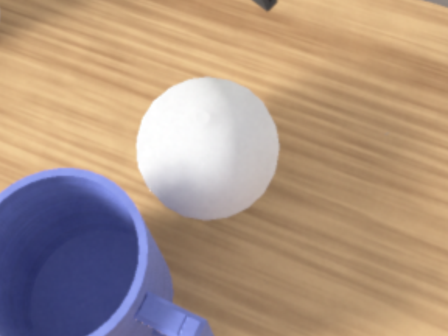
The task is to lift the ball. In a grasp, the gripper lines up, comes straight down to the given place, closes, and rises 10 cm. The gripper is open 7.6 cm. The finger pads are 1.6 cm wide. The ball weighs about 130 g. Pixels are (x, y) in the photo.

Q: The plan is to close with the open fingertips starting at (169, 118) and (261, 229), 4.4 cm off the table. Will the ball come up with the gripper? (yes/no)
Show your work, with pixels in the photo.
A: Way in: a finger hits the ball at (176, 91).
Answer: no
